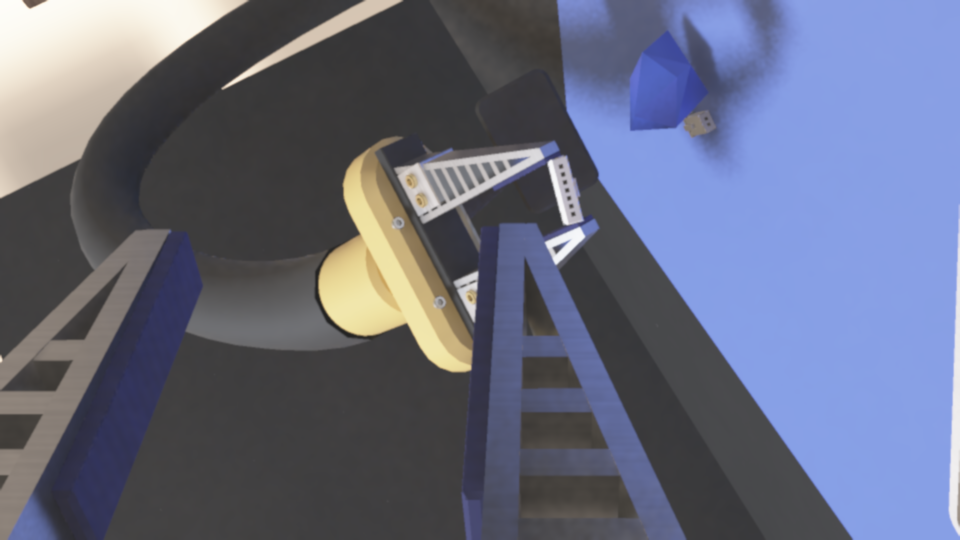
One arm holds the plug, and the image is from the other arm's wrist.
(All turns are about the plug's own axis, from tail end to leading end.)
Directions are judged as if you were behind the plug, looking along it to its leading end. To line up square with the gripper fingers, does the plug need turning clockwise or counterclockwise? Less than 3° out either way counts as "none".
Clockwise
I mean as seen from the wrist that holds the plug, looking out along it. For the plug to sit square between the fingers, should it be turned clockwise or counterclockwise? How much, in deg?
12.6° clockwise
